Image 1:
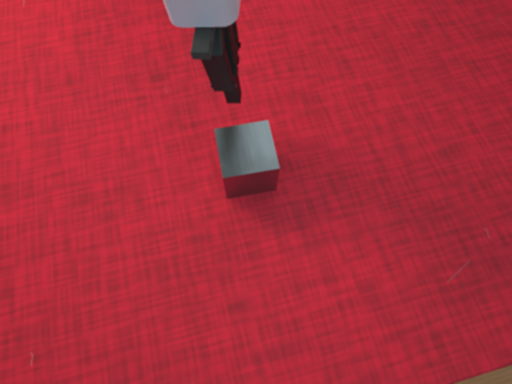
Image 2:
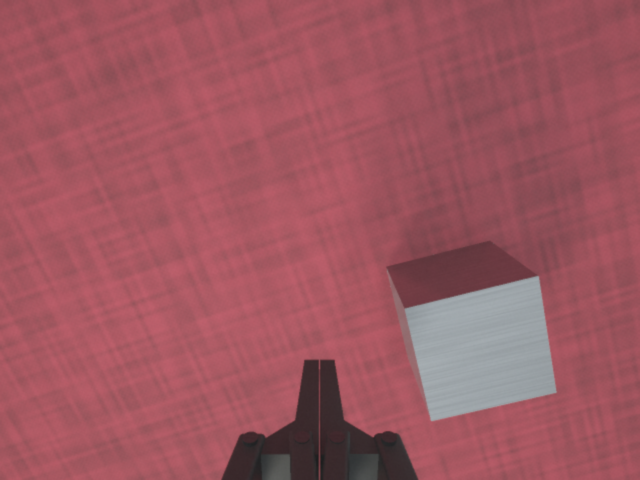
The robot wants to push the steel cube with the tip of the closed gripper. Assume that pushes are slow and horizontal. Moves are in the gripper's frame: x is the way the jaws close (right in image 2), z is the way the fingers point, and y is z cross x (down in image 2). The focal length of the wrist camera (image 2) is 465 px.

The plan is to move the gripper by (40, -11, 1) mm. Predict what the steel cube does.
It slides along with almost no turn.
